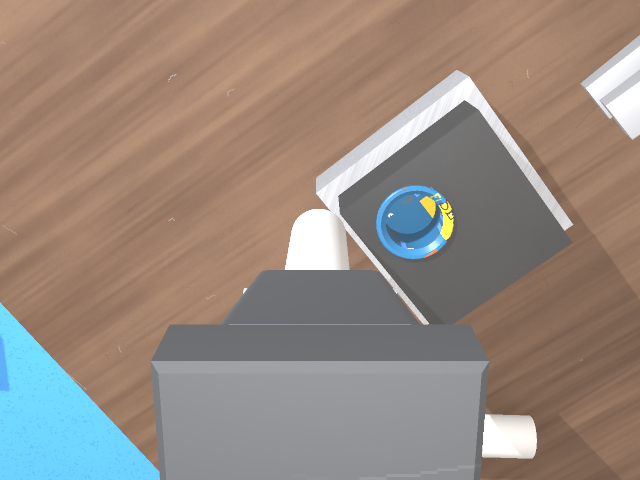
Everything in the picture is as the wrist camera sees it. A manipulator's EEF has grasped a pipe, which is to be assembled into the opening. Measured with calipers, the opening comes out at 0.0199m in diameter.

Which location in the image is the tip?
(318, 235)
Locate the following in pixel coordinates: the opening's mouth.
(415, 223)
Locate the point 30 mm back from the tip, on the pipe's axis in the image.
(317, 263)
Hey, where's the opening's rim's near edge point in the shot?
(410, 196)
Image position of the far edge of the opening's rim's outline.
(420, 250)
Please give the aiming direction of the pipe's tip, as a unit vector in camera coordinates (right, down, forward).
[0.01, -0.29, 0.96]
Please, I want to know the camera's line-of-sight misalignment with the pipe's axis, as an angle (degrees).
16°
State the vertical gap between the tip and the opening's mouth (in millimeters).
1.6 mm
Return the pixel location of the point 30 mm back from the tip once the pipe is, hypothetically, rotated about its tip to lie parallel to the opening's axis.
(318, 267)
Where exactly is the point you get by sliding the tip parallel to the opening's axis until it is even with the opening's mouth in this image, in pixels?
(318, 233)
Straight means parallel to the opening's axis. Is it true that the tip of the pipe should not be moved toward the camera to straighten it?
No
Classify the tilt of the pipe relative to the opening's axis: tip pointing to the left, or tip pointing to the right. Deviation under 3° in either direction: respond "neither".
neither
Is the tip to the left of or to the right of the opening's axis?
left
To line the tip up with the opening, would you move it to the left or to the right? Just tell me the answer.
right
